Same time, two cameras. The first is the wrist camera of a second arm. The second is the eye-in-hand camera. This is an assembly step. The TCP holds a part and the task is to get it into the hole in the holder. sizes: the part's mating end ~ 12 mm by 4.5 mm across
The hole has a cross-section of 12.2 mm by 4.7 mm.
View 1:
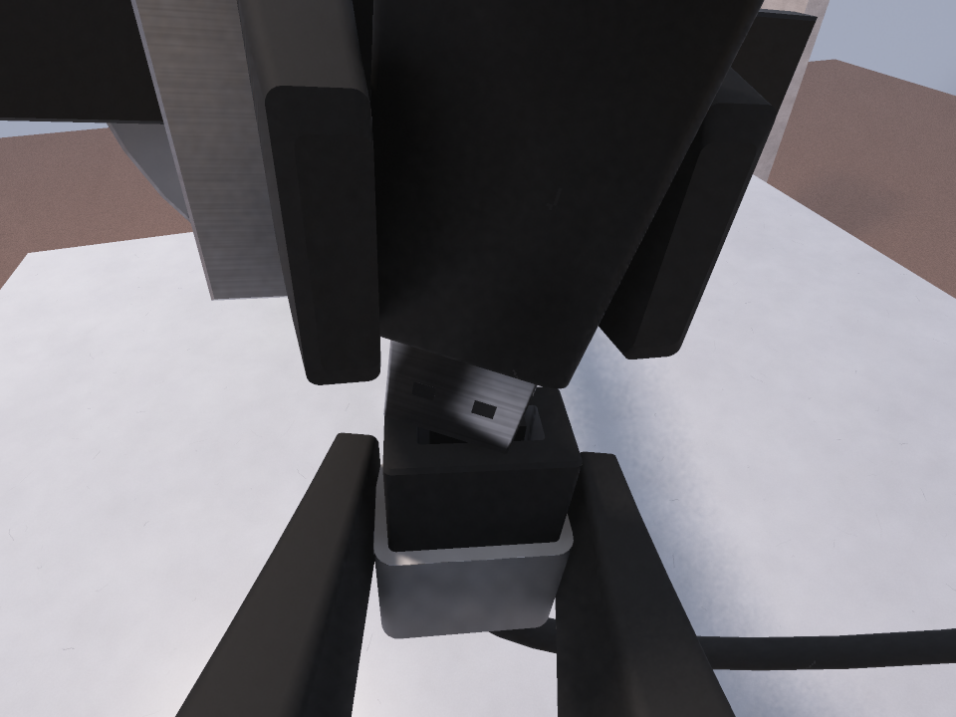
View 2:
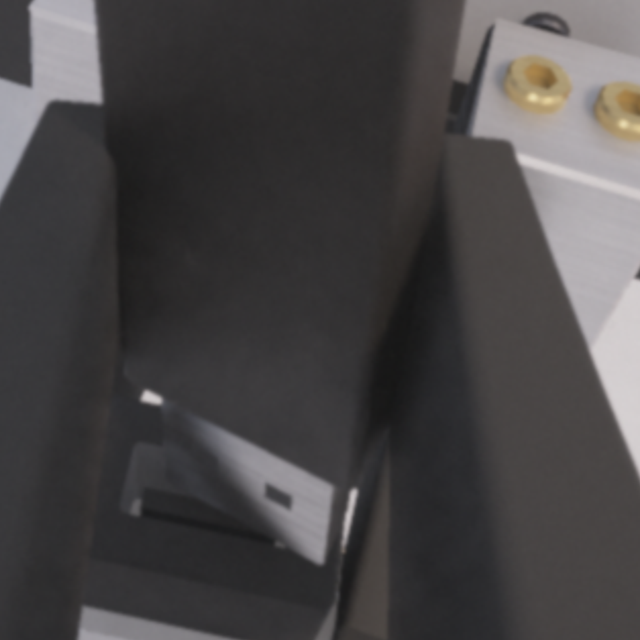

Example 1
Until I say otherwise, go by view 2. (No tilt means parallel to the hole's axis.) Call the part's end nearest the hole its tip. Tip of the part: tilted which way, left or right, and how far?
6.0° to the right
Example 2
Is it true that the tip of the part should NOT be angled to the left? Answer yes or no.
no
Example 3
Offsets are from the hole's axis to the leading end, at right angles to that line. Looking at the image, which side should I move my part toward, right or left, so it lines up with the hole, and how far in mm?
Left, 2.8 mm
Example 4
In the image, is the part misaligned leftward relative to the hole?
No
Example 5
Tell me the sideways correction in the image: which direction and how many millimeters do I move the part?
Left, 2.8 mm
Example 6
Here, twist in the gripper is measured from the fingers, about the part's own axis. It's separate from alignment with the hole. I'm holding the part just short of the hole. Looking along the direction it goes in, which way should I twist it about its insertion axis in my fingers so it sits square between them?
Counterclockwise
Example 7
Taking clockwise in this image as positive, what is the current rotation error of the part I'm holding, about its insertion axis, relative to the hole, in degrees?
+18.7°
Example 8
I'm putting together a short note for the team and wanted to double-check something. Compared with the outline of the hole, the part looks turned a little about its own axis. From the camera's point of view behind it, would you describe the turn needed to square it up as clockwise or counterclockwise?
Counterclockwise
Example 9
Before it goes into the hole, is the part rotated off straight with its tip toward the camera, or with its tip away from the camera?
It's rotated with its tip toward the camera.
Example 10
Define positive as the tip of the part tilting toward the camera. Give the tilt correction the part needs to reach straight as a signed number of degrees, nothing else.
-9.6
